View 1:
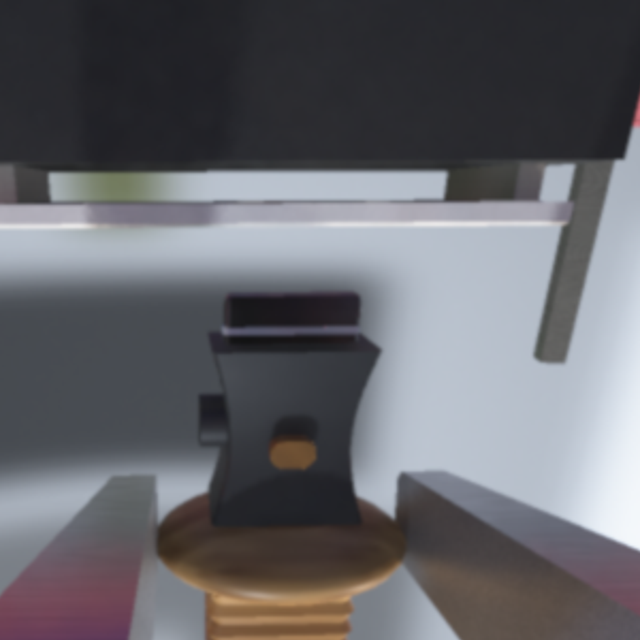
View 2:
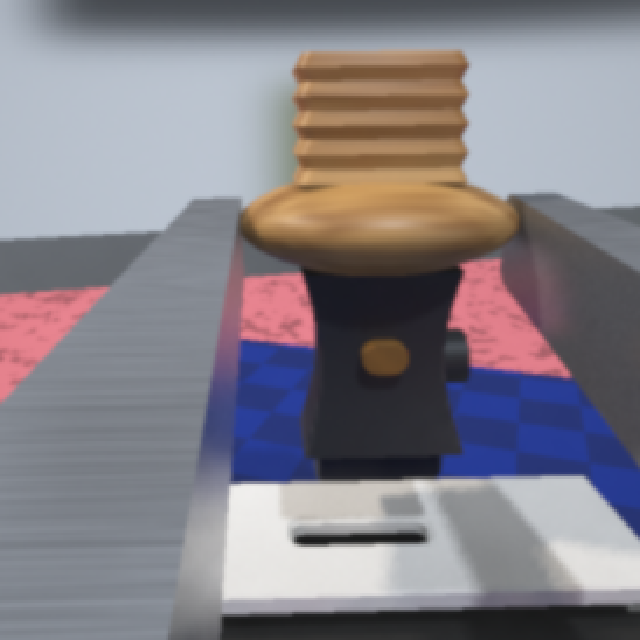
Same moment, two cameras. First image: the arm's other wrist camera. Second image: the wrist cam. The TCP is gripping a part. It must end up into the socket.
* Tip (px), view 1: (292, 293)
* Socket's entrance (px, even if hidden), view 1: (313, 221)
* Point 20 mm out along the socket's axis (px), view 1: (303, 369)
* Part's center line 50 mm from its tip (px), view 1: (275, 596)
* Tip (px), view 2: (377, 474)
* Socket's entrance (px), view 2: (360, 529)
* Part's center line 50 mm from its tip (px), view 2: (376, 141)
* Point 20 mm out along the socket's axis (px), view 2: (360, 403)
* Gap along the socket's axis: 9 mm
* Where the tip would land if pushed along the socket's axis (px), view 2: (377, 532)
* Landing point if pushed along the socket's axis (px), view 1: (296, 222)
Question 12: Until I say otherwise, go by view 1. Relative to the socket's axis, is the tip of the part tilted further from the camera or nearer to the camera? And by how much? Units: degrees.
0°
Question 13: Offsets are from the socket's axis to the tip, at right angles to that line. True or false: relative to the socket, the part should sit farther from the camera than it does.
True
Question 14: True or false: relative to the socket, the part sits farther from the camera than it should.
False
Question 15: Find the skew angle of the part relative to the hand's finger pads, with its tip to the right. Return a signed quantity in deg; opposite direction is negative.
0
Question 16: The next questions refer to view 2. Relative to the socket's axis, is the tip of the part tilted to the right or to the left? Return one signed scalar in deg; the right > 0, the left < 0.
0
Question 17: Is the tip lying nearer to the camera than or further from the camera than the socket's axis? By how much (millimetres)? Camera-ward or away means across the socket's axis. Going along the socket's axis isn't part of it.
0 mm
